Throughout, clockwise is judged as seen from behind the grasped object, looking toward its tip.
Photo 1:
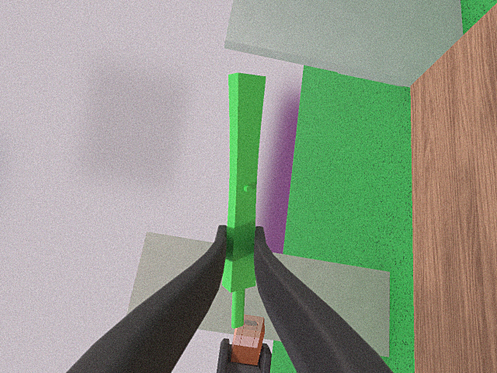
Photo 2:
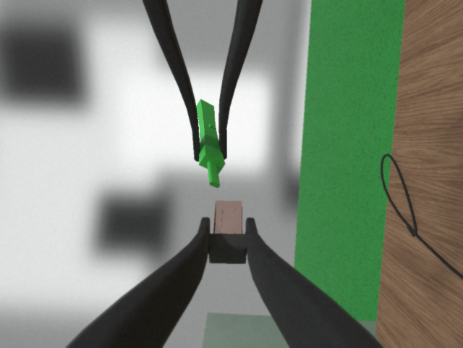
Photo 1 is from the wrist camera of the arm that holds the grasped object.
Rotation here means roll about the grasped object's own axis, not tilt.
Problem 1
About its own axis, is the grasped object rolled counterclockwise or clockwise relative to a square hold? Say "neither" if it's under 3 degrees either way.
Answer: Counterclockwise
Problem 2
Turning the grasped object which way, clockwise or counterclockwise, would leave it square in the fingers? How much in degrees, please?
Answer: Clockwise, 32 degrees
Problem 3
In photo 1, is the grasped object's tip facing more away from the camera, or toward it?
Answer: Away
